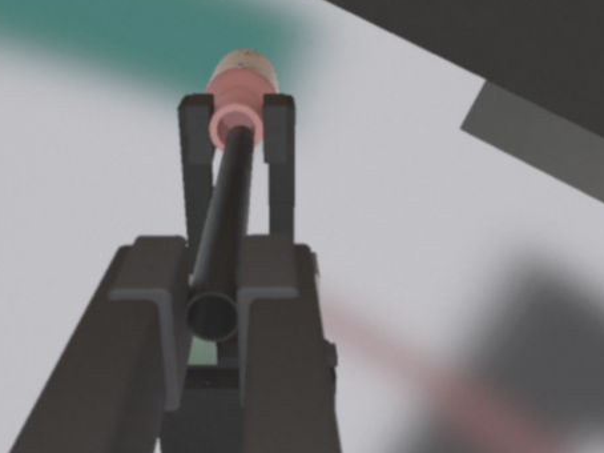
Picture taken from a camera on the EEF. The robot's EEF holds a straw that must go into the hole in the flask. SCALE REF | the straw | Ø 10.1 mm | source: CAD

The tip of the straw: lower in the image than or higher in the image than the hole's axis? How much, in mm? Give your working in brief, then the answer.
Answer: Tip at (240, 139), hole at (236, 130)
Gap along the axis ≈ 13.8 mm
Pushed straight in, it lands at (242, 130)
Its miss has a component of 0.3 px up in the image
Scale that way ≈ 2.65 px/mm
Offset = 0.3 / 2.65 = 0.1 mm
Final answer: Higher, 0.1 mm
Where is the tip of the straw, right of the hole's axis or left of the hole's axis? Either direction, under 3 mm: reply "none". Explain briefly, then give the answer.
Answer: Tip at (240, 139), hole at (236, 130)
Gap along the axis ≈ 13.8 mm
Pushed straight in, it lands at (242, 130)
Its miss has a component of 5.9 px right
Scale that way ≈ 2.66 px/mm
Offset = 5.9 / 2.66 = 2.2 mm
Final answer: none
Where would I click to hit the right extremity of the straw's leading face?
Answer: (254, 138)
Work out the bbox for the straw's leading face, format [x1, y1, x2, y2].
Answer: [226, 125, 254, 152]
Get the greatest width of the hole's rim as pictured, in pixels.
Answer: 39 px
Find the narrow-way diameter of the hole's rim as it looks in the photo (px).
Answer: 38 px
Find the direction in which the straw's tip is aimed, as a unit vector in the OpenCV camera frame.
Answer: [-0.03, -0.42, 0.91]
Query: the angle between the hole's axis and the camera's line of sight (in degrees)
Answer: 13°
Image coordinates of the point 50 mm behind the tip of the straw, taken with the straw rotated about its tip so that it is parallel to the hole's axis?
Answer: (234, 181)
